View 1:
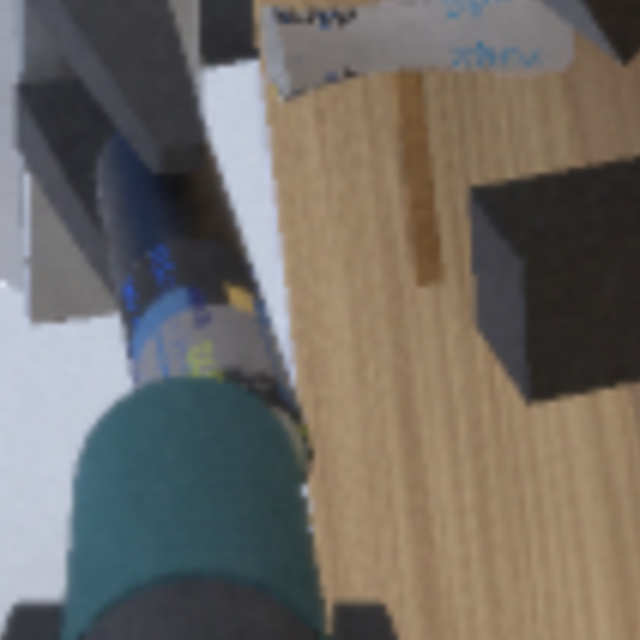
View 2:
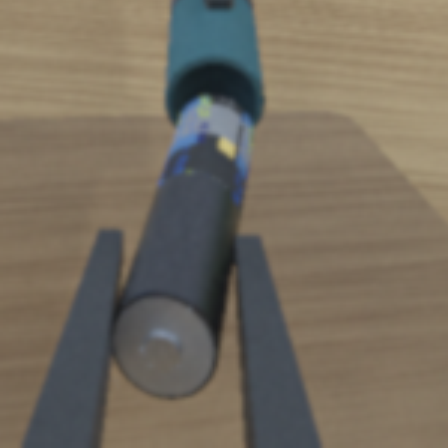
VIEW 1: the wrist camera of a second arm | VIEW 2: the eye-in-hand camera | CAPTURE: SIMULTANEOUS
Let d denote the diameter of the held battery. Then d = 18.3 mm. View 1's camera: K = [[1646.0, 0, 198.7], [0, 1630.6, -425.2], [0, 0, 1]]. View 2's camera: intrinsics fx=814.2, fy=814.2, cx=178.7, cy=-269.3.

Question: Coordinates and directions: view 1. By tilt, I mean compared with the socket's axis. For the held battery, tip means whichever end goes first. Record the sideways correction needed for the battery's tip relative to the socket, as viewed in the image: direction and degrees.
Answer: Left, 6°
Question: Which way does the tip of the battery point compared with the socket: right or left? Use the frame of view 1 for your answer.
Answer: Right
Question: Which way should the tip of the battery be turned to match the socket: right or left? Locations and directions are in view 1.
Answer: Left
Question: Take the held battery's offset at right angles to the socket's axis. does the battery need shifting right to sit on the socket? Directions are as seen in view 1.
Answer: no
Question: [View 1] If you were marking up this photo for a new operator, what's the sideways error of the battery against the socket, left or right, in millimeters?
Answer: Right, 5 mm
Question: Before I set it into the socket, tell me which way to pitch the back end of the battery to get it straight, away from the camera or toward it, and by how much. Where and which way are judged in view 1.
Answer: Away from the camera by 9°
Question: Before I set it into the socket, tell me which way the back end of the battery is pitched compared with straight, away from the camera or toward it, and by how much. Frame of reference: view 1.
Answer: Toward the camera by 9°
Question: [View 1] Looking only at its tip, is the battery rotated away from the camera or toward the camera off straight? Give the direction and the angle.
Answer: Away from the camera, 9°
